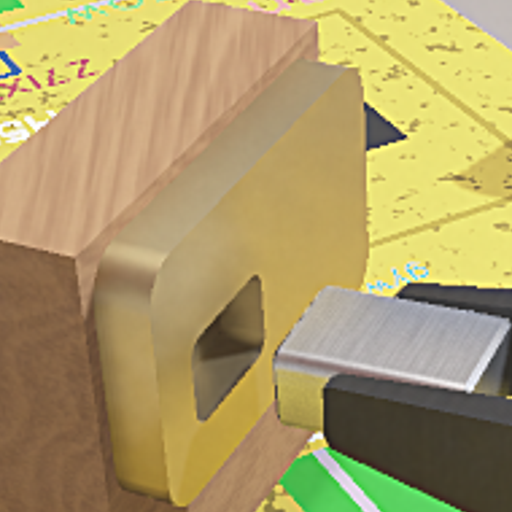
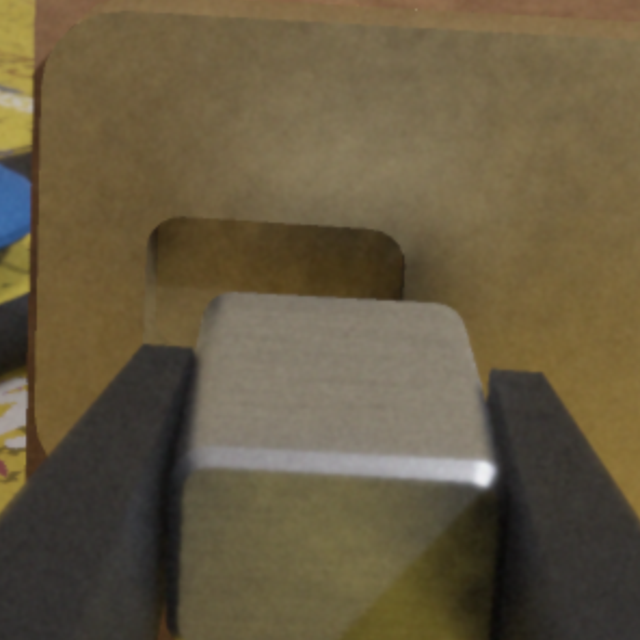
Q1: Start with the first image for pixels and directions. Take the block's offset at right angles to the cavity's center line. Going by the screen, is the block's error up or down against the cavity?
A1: The error is up on the screen.

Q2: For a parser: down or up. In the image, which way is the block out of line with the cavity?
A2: up

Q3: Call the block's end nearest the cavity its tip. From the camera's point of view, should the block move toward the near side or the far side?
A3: Toward the near side.

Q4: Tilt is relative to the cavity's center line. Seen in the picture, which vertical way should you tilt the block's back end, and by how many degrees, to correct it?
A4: Down, 2.4°

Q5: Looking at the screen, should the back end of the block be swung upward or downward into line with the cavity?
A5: downward
